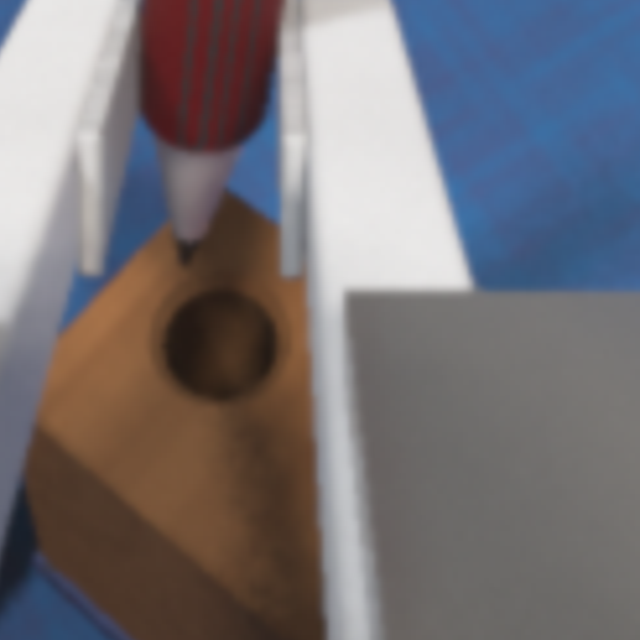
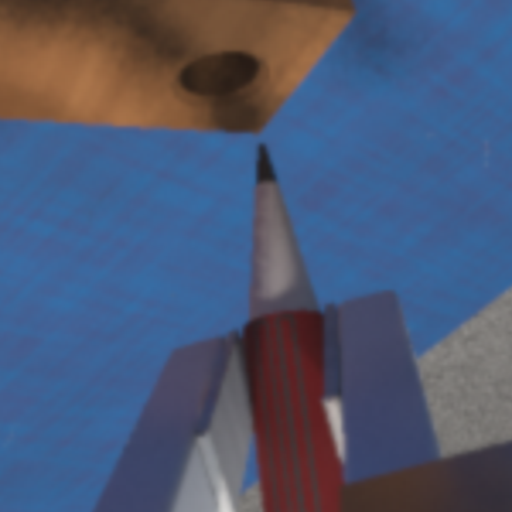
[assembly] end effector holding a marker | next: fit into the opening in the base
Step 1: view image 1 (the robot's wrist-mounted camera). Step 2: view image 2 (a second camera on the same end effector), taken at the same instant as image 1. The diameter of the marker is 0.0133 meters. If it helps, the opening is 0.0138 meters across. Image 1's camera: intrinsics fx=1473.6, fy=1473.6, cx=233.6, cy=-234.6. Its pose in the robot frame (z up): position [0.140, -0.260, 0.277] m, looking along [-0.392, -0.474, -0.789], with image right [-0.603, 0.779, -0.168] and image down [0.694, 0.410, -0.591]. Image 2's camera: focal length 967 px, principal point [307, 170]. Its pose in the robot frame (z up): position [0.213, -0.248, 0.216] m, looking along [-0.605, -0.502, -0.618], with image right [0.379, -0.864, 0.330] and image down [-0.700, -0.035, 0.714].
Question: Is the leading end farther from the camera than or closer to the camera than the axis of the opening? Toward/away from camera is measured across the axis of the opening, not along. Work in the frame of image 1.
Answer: farther

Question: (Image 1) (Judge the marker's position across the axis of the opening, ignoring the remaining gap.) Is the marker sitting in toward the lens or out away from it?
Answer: out

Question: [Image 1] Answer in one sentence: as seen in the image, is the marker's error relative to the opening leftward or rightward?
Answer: Its error is leftward.

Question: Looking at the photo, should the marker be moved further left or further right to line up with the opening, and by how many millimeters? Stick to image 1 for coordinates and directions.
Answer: Further right, 4 mm

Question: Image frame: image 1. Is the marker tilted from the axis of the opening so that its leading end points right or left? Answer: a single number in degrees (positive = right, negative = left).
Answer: -5

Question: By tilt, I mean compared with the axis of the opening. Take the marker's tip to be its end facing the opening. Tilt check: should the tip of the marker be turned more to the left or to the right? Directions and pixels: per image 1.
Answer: right
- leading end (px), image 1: [184, 262]
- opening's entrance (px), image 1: [220, 336]
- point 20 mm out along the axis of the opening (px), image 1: [217, 246]
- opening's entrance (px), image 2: [221, 81]
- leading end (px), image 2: [261, 145]
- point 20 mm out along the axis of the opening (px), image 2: [244, 185]
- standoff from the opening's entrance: 13 mm
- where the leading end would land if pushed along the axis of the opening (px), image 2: [246, 80]
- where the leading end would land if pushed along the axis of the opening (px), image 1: [187, 318]

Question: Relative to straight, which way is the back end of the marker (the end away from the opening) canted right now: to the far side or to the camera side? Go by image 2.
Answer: Far side

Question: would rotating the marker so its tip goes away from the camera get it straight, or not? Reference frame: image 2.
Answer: yes
